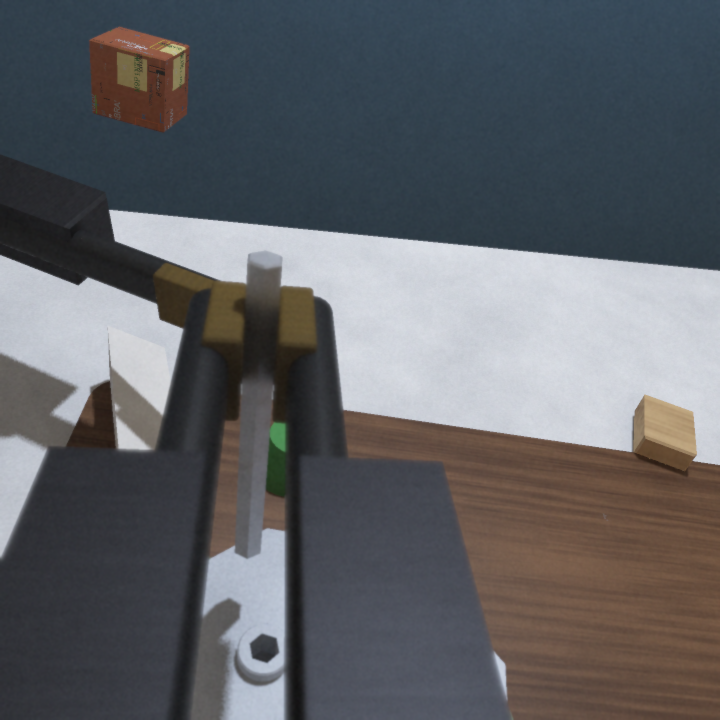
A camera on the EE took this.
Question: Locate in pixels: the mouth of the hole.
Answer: [264, 648]
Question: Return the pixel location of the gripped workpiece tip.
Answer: [247, 548]
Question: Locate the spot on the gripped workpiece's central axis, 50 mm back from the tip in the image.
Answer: [258, 374]
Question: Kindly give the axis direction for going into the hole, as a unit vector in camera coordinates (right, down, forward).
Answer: [-0.12, 0.76, 0.64]
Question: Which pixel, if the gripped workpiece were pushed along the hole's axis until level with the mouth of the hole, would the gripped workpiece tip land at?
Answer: [246, 580]
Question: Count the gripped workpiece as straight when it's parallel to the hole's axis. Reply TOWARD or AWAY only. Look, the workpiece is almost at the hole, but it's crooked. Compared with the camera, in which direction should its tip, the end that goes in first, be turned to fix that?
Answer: AWAY
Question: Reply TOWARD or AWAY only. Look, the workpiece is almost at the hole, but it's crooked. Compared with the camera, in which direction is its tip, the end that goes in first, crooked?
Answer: TOWARD
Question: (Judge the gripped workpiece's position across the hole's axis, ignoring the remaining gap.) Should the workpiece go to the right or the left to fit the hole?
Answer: It should go to the right.
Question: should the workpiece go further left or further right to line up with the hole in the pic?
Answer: further right
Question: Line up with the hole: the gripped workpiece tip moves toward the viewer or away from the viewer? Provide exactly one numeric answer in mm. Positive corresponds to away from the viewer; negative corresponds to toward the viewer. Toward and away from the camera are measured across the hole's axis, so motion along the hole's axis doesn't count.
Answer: -17.1
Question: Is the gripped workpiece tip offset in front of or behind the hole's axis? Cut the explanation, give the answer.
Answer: Behind
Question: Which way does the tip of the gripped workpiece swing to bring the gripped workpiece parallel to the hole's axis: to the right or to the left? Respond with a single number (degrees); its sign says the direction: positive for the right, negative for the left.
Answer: 0.9
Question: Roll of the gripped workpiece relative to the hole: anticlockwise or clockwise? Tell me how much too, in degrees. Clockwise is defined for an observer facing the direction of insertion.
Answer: Clockwise, 11.5°
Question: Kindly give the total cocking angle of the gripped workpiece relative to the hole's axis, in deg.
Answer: 6.2°
